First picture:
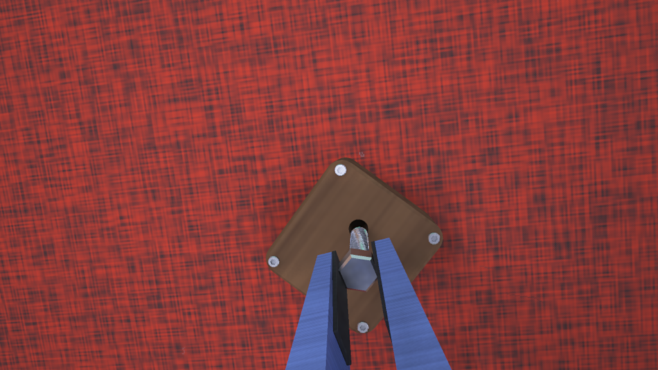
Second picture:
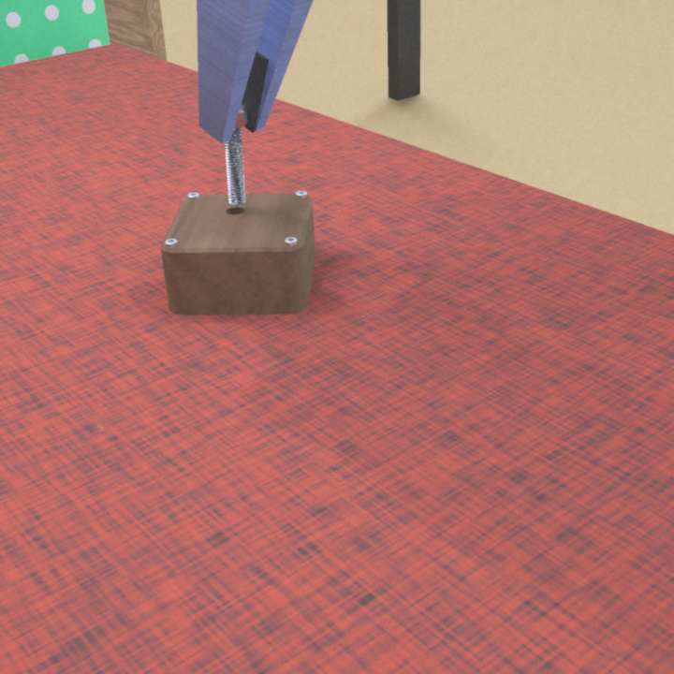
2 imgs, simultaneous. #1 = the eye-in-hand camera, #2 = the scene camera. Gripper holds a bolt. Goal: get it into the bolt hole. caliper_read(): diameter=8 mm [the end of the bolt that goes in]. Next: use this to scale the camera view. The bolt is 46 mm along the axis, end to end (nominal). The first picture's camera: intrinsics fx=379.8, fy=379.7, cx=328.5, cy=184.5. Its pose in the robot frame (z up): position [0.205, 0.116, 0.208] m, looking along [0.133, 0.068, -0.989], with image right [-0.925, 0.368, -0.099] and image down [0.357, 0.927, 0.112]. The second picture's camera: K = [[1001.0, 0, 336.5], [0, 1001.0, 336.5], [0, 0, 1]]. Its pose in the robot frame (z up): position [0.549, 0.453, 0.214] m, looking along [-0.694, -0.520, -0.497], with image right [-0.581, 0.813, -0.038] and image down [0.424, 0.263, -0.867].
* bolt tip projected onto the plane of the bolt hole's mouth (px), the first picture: (359, 232)
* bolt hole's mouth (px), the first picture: (358, 228)
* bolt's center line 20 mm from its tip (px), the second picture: (234, 161)
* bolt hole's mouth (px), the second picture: (235, 210)
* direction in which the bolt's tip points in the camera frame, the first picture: [0.08, -0.16, 0.98]
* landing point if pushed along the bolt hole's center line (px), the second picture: (237, 211)

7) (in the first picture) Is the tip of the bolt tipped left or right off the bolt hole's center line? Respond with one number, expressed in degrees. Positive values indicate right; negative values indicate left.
-1

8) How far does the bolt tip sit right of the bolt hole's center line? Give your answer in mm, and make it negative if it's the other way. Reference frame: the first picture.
1

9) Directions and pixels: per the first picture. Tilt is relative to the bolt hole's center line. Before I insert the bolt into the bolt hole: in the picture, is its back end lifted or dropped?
Dropped
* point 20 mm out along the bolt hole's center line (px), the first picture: (357, 239)
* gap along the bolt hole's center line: 5 mm
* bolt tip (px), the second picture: (237, 202)
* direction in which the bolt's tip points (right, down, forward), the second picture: [0.00, 0.85, 0.53]
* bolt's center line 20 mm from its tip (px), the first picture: (359, 249)
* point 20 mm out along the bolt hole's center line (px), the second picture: (231, 170)

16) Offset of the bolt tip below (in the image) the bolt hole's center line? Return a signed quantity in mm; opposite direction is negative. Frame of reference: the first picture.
2
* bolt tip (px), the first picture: (359, 235)
